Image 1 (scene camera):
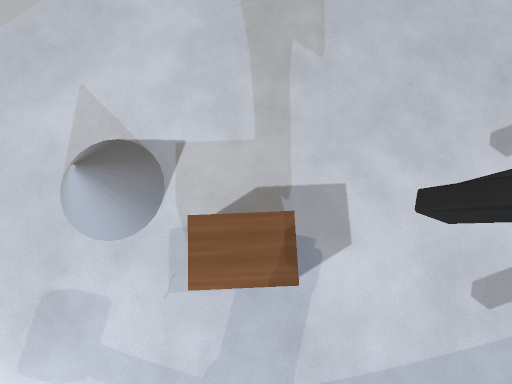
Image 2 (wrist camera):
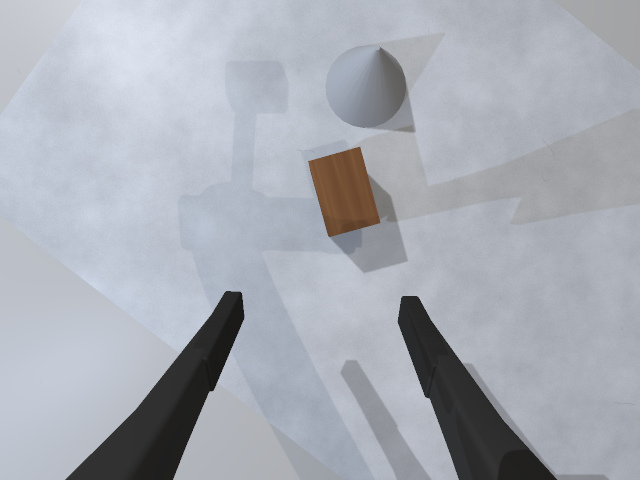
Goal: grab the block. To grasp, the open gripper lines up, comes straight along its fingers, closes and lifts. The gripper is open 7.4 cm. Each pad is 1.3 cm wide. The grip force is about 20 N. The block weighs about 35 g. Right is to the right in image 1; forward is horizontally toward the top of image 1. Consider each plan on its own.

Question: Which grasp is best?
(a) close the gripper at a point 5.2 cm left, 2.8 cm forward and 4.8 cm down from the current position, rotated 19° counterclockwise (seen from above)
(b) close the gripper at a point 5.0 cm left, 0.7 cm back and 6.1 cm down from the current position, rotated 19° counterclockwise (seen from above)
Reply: (a)

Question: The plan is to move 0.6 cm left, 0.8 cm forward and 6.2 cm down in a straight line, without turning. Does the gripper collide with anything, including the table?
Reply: No.

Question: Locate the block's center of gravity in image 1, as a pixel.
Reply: (243, 251)

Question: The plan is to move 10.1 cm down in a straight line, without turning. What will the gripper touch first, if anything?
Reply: The table

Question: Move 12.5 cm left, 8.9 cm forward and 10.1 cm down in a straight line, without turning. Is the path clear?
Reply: No

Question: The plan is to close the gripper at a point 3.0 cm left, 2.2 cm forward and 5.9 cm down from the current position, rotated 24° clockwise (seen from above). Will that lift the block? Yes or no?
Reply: No

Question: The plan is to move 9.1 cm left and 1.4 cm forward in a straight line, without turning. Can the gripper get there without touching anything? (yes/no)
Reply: yes

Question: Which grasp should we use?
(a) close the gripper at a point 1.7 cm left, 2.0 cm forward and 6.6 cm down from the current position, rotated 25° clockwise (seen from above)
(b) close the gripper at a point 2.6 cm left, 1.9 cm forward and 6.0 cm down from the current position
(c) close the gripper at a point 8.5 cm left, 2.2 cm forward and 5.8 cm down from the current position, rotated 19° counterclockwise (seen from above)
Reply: (c)

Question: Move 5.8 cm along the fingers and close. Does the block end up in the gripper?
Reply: No

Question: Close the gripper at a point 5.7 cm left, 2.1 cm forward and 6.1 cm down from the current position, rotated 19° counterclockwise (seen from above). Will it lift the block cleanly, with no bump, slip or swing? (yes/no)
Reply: yes

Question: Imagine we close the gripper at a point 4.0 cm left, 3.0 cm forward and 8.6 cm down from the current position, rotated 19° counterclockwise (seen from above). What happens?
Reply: A finger hits the table on the way in.
